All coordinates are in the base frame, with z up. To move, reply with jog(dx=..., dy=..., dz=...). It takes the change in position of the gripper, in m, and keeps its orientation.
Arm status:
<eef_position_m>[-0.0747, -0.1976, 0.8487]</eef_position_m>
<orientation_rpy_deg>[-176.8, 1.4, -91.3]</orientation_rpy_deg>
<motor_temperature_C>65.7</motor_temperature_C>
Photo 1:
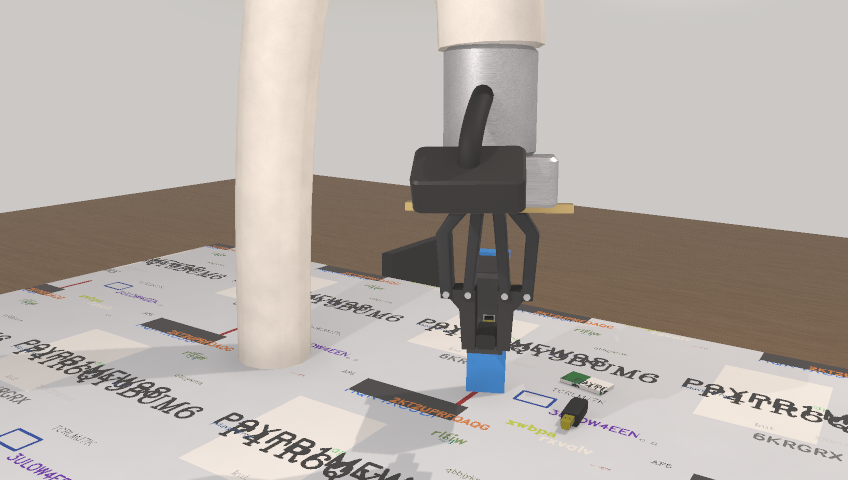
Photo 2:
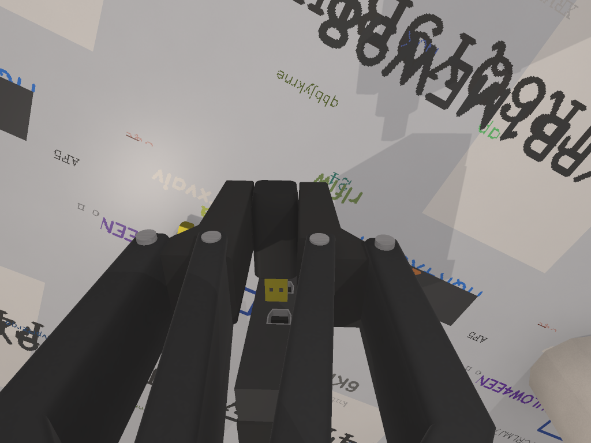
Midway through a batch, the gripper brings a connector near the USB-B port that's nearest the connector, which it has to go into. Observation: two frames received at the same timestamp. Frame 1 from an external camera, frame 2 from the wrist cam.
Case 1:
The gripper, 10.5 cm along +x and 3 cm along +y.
jog(dx=0.1050, dy=0.0300, dz=0.0000)
